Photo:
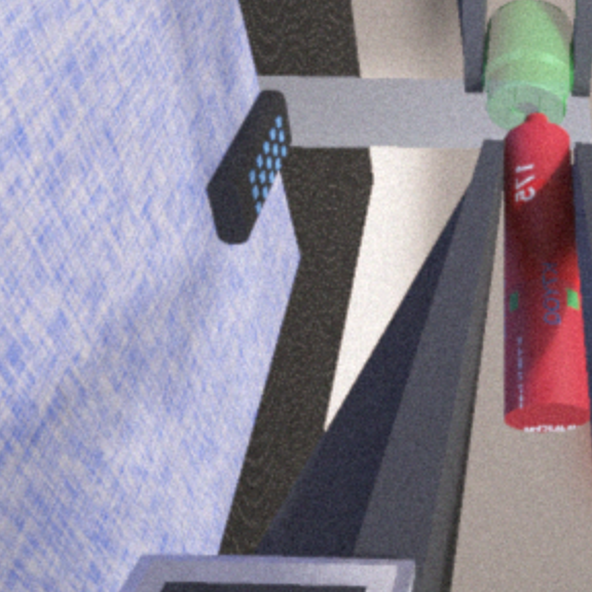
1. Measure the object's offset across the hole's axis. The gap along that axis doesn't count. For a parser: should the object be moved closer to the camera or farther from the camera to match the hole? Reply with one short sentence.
It should be moved farther from the camera.

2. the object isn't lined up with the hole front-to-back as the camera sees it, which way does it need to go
back, away from the camera

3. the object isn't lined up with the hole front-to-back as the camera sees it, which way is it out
forward, toward the camera

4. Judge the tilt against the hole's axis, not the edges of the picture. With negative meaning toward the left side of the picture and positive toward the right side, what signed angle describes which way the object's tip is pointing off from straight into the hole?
-3°

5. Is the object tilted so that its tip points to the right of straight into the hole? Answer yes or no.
no

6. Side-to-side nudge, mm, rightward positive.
-2 mm

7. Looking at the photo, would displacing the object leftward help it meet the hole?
Yes
